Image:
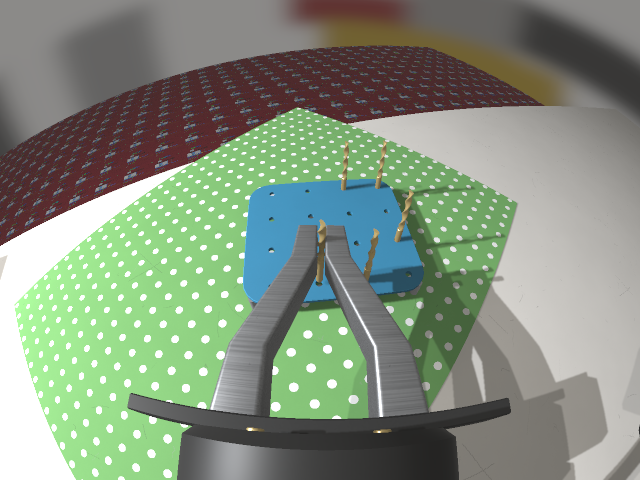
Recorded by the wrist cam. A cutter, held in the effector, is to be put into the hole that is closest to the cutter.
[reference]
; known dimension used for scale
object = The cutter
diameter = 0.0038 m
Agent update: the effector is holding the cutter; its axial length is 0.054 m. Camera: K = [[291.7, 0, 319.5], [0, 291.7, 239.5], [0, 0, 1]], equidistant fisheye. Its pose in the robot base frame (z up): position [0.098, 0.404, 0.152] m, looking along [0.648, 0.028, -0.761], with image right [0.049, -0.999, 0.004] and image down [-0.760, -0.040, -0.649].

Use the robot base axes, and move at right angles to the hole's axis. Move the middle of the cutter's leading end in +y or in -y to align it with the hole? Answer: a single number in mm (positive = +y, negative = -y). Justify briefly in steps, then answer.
Move right ≈ -0.1 mm, along [0.05, -1.00, 0.00]
Move away from the camera ≈ 0.0 mm, along [1.00, 0.05, 0.00]
y: -0.1 × -1.0 + 0.0 × 0.05 = 0.1 mm
Answer: 0.1
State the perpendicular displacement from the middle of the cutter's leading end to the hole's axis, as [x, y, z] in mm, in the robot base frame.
[0.0, 0.1, 0.0]
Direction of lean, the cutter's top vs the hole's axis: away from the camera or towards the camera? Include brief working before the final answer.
If it were straight, the cutter would be seen about 33° from end-on
It's seen about 24° from end-on
Its top leans 33 - 24 = 9° towards the camera, so its bottom points away from the camera
Answer: towards
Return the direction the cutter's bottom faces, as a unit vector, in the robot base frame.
[0.15, 0.03, -0.99]
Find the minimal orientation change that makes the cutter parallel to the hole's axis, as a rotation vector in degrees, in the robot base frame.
[-2, 9, 0]
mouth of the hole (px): [319, 283]
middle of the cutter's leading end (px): [319, 279]
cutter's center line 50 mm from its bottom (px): [322, 228]
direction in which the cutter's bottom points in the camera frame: [-0.02, 0.53, 0.85]
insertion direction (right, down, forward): [0.00, 0.65, 0.76]
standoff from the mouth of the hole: 3.9 mm
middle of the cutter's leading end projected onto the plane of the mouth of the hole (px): [319, 283]
